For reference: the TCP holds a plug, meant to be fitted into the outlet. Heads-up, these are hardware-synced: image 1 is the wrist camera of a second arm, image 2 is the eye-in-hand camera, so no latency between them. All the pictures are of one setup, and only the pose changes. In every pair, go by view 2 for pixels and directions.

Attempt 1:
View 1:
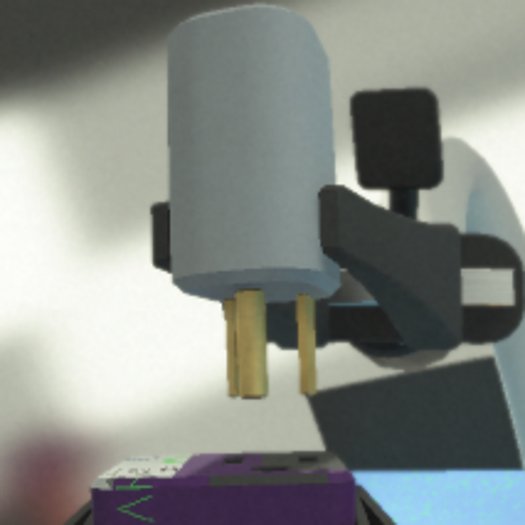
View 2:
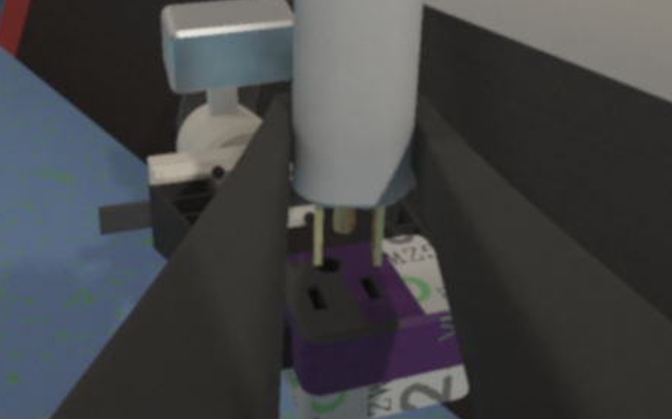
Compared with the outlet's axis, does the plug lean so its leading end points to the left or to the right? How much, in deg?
Left, 1°
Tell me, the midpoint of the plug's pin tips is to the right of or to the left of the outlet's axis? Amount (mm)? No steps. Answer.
Right, 2 mm
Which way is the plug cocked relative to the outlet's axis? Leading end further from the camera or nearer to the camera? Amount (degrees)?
0°

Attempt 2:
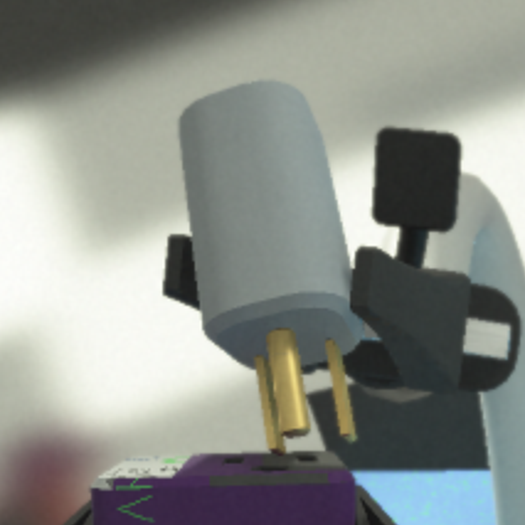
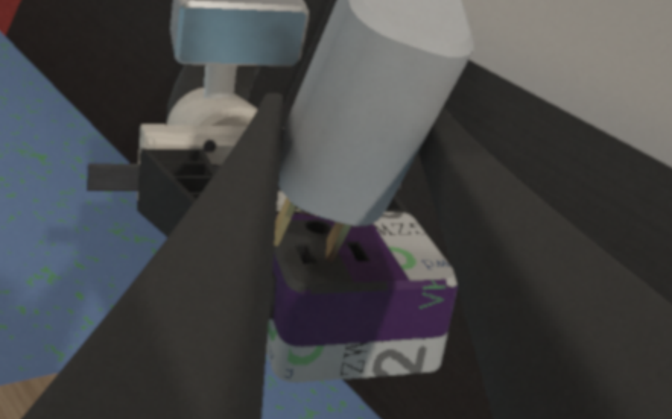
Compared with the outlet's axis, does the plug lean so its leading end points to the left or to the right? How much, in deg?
Left, 13°
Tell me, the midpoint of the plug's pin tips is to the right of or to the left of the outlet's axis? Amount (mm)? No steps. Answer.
Left, 5 mm
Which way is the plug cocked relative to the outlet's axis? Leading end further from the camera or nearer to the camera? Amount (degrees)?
Further, 14°

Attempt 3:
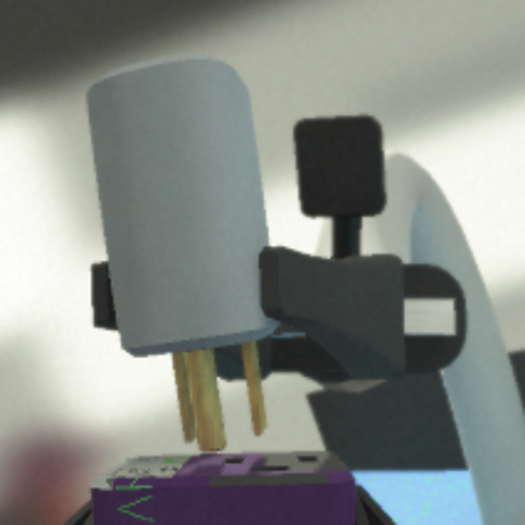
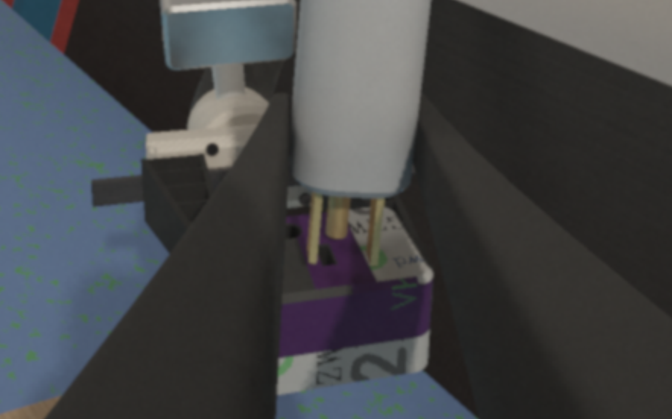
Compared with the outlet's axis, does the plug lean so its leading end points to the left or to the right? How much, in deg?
Left, 4°
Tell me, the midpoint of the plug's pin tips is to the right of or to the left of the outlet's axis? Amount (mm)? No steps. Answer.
Right, 10 mm
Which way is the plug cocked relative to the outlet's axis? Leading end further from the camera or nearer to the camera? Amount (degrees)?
Nearer, 7°
